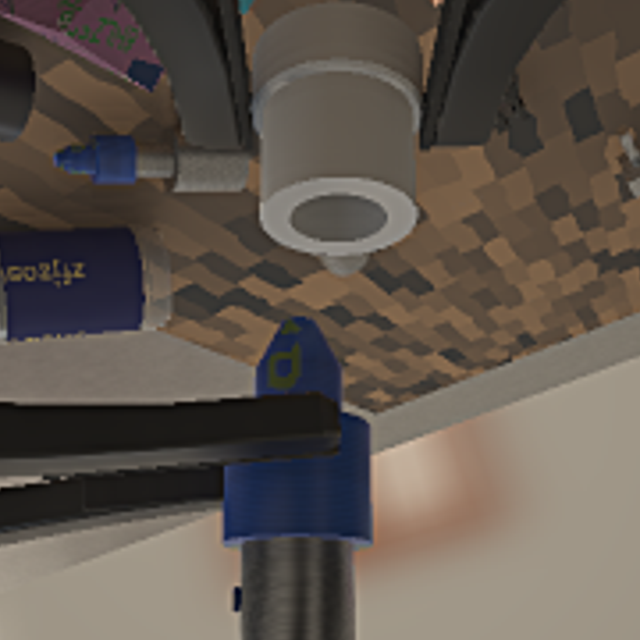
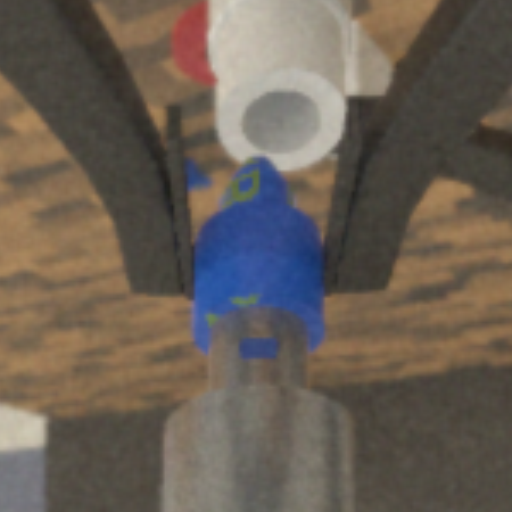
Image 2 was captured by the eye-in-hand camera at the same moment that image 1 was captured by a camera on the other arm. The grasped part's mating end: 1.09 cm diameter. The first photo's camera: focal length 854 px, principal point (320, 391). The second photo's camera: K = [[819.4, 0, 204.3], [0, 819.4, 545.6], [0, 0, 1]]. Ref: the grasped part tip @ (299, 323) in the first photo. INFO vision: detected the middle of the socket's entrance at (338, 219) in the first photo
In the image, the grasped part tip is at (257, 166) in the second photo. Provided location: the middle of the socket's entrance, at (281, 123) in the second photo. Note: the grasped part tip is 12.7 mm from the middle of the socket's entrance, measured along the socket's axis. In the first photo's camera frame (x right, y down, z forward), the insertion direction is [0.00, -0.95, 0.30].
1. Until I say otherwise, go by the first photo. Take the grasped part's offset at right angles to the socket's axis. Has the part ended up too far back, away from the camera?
Yes

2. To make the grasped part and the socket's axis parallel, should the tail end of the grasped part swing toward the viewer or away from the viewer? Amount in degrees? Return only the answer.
0°

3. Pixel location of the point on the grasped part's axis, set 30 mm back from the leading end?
(297, 564)

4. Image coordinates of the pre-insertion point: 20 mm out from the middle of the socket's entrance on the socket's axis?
(339, 368)

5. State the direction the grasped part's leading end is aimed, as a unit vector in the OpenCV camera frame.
[0.00, -0.95, 0.30]

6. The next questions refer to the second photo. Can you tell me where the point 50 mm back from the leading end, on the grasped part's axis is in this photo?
(259, 488)

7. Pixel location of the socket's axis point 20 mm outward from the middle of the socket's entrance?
(283, 231)

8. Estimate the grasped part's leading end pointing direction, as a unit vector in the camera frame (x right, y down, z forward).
[0.02, -0.95, 0.31]

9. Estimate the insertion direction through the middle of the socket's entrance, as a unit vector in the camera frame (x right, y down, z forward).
[0.02, -0.95, 0.31]

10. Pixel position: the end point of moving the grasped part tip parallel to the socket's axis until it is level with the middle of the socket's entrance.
(257, 97)

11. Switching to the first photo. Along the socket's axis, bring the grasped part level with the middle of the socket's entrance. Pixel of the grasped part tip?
(300, 233)
